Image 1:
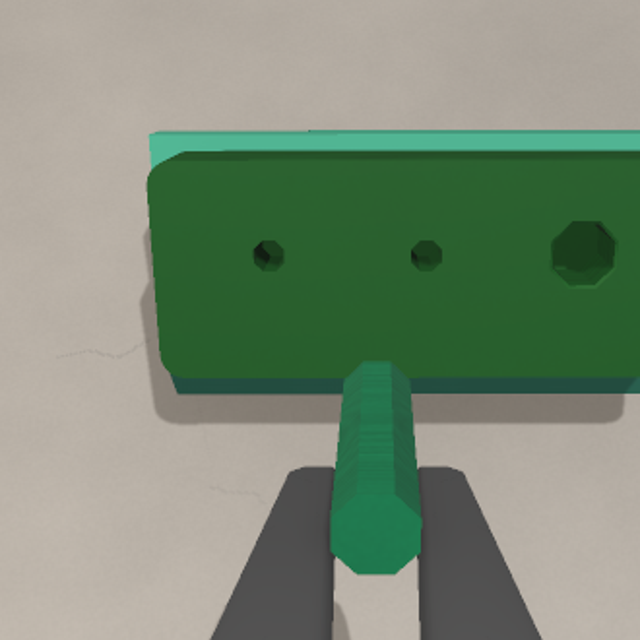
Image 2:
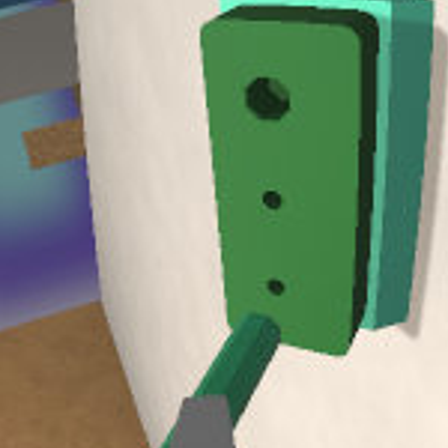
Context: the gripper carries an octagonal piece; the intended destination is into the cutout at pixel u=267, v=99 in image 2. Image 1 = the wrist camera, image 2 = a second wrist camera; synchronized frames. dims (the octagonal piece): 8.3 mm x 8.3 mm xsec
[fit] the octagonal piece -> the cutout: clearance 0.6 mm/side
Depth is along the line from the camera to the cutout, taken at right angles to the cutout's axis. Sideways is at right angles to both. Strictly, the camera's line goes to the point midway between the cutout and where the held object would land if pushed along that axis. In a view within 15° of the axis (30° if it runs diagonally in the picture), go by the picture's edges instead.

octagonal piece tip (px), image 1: [376, 393]
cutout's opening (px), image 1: [584, 255]
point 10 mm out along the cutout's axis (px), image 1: [596, 267]
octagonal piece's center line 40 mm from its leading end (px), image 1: [375, 533]
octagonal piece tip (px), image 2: [259, 330]
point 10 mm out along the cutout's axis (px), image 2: [250, 115]
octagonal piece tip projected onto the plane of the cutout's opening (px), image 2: [317, 237]
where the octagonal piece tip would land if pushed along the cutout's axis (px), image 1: [376, 324]
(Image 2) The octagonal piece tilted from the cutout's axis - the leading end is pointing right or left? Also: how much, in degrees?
left, 1.3 degrees
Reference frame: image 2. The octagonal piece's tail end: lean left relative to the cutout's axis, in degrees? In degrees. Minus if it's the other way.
-1.3
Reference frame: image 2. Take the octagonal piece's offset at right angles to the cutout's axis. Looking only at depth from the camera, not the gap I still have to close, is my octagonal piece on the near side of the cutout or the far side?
It's on the far side.
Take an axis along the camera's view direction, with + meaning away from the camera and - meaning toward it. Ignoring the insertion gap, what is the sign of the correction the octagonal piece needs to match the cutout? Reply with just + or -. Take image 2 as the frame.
-
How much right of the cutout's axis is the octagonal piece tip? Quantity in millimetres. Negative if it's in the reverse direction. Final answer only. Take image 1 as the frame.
-32
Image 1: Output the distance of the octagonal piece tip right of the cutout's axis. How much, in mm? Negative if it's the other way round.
-32
